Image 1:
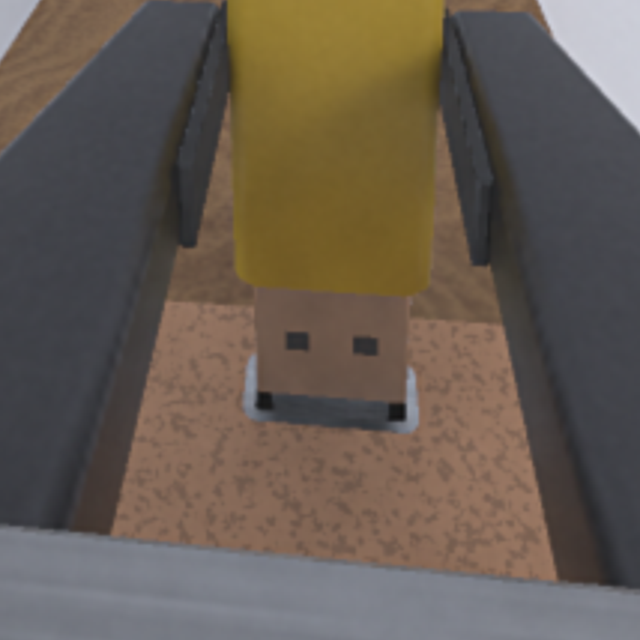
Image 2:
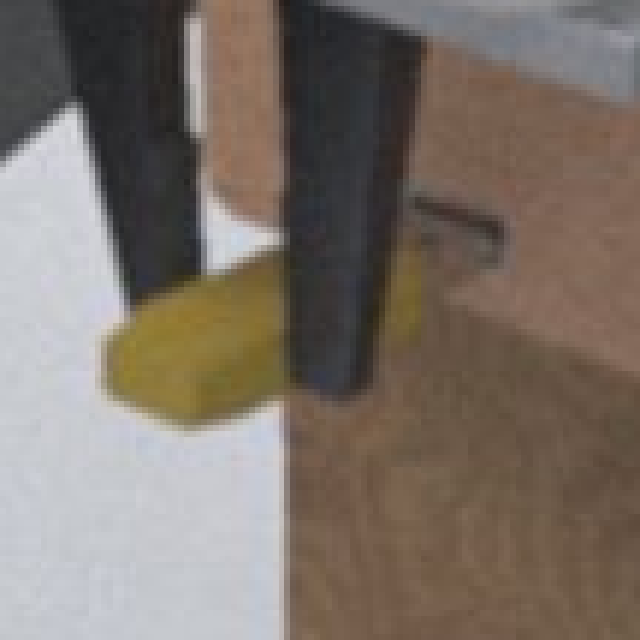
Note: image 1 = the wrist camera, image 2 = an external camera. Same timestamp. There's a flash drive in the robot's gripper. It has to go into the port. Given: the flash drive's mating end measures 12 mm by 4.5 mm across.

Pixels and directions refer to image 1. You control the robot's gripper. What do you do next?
It's lined up and straight, so guide it straight in.
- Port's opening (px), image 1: [330, 390]
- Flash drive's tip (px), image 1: [330, 375]
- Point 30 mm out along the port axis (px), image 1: [333, 73]
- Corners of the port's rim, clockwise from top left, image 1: [258, 361], [403, 372], [407, 423], [254, 410]
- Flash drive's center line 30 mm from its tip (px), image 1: [333, 53]
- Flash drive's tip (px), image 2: [443, 237]
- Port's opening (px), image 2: [454, 232]
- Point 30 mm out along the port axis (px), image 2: [260, 328]
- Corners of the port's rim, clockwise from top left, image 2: [409, 194], [500, 228], [499, 270], [408, 236]
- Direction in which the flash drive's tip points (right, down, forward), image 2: [0.59, -0.44, 0.68]
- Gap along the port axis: 1.7 mm
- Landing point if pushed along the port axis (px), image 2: [453, 231]
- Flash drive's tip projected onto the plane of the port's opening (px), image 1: [330, 391]
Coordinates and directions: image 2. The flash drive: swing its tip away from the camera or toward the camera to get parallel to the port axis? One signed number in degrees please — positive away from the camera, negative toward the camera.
-0.1
